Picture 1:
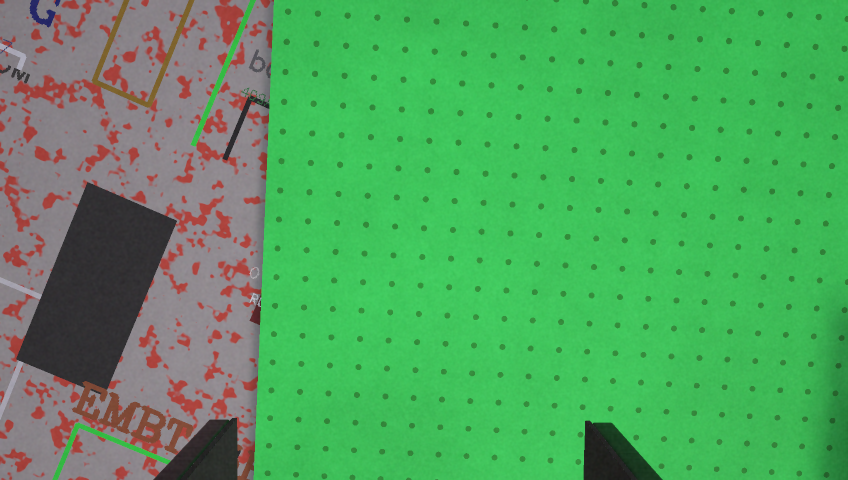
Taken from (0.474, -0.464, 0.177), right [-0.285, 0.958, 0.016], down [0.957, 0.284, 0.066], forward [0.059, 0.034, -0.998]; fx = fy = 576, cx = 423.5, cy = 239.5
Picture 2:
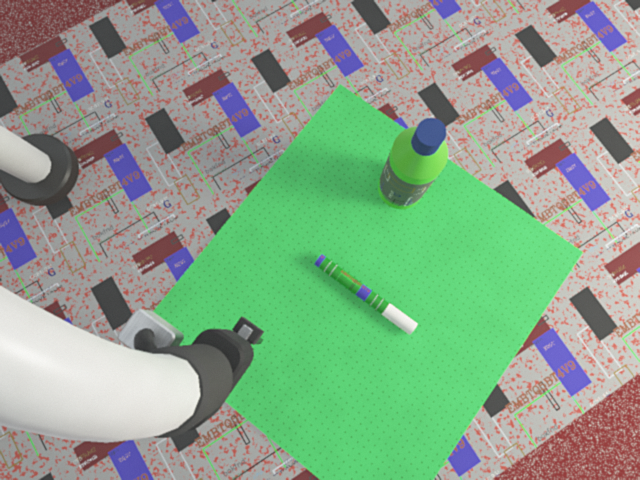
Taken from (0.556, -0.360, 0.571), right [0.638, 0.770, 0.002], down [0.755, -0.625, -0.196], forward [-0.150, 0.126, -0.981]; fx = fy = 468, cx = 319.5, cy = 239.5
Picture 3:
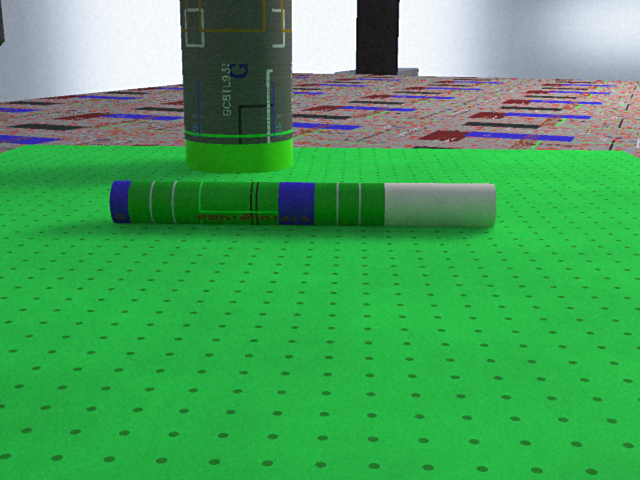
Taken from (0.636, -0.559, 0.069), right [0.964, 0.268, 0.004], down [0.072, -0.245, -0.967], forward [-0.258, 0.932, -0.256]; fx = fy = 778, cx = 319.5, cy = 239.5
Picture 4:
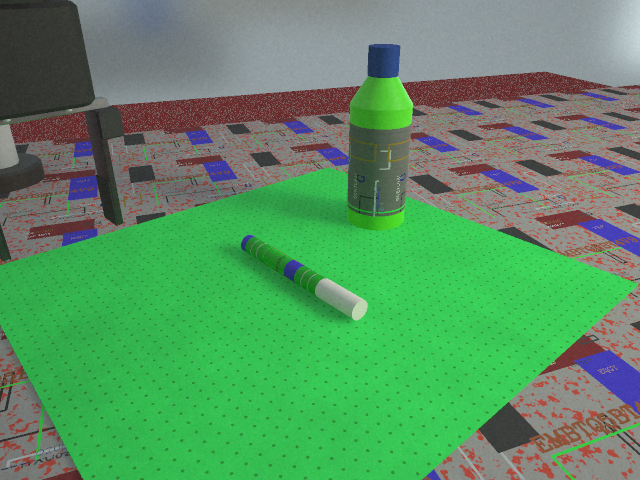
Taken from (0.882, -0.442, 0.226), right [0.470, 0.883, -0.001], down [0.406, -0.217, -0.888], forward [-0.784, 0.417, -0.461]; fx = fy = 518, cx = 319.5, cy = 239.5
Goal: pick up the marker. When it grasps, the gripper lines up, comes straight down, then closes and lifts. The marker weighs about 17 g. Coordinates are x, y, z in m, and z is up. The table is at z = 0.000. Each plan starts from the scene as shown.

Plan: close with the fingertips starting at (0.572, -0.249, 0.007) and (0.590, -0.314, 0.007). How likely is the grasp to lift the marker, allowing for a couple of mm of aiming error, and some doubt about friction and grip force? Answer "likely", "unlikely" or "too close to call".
likely

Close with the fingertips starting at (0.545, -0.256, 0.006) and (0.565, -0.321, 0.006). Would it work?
Yes

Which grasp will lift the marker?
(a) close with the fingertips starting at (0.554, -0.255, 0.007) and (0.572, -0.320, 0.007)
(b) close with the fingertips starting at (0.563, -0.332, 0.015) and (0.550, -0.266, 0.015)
(a)

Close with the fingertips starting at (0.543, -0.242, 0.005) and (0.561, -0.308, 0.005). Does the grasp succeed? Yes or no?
Yes

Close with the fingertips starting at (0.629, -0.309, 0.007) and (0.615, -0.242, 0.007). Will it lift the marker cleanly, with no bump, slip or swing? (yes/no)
yes

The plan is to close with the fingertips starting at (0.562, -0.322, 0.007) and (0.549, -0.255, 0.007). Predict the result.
It's held firmly, and lifts cleanly.
